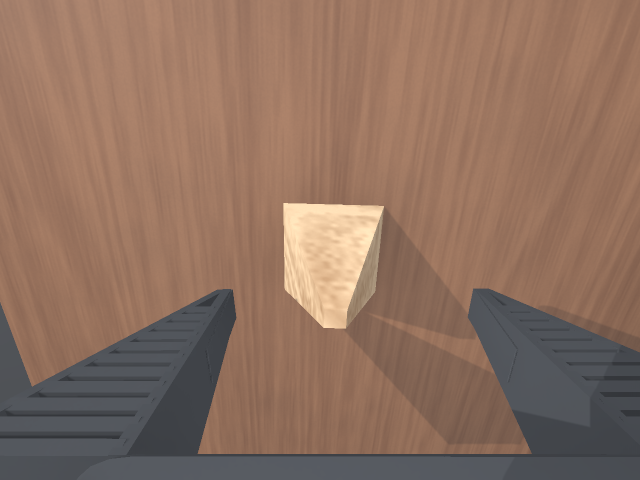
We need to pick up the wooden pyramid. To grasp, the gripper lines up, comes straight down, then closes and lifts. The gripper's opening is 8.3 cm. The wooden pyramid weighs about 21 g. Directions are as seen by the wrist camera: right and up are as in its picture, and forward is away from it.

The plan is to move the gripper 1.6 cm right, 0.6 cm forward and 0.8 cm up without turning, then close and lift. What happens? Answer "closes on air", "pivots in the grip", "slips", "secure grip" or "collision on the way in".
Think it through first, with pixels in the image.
Open fingertips: (282, 278) and (508, 277)
Their height above the table: 2.6 cm
Way in: clear.
The fingers overlap it by 2.3 cm from their tips.
Width at the pads: 2.2 cm
Once gripped, the pads press on it about 20° from head-on.
Weight: about 21 g
Center of mass: (332, 265), 0.1 cm horizontally from the middle of where it's gripped
The pads can hold that.
Answer: secure grip

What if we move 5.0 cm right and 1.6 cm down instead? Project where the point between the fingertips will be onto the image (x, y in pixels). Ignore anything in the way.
(493, 350)

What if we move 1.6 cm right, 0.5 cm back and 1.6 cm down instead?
(399, 353)

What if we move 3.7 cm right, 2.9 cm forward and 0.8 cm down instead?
(430, 310)

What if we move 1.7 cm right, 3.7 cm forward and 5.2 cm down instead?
(382, 403)

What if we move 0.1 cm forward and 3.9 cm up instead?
(351, 193)

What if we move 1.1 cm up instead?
(352, 271)
